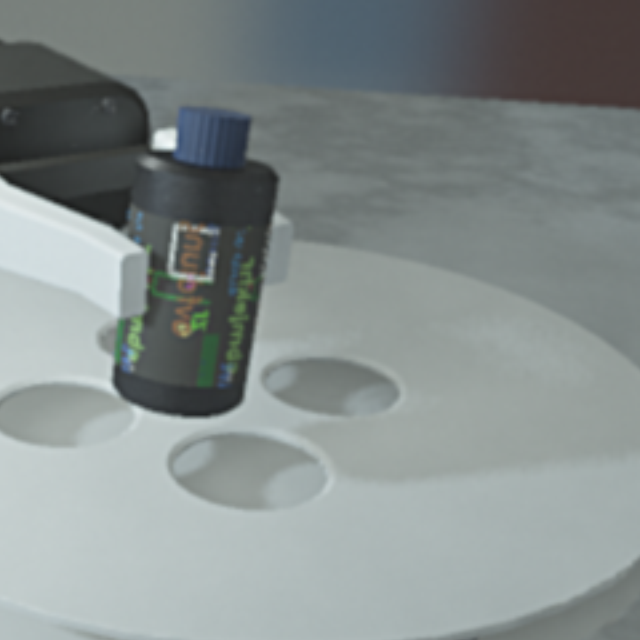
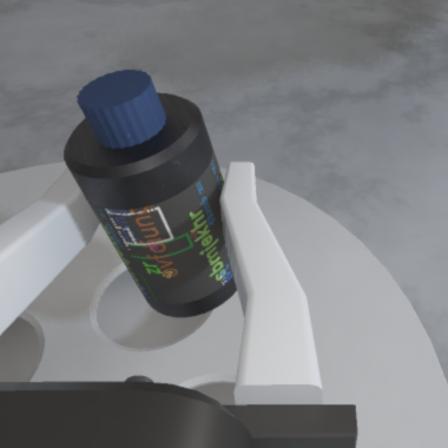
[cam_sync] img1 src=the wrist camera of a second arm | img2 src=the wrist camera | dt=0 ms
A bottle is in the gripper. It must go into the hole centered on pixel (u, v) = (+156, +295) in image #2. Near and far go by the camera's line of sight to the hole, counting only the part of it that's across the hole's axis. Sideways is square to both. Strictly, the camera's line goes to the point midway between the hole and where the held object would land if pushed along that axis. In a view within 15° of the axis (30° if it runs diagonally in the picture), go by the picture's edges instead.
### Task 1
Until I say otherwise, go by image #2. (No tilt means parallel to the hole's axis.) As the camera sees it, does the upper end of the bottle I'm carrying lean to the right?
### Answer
No
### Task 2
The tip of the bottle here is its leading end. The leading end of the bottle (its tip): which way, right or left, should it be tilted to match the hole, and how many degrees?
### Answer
Left, 9°
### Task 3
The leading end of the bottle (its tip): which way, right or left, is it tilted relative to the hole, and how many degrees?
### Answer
Right, 9°
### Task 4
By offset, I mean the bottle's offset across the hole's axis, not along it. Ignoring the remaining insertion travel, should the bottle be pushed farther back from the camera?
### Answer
Yes.
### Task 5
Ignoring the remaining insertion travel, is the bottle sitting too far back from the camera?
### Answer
No.
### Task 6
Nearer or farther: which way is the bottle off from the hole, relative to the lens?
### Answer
Nearer
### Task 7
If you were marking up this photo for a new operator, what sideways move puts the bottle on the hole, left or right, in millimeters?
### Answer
Left, 15.9 mm
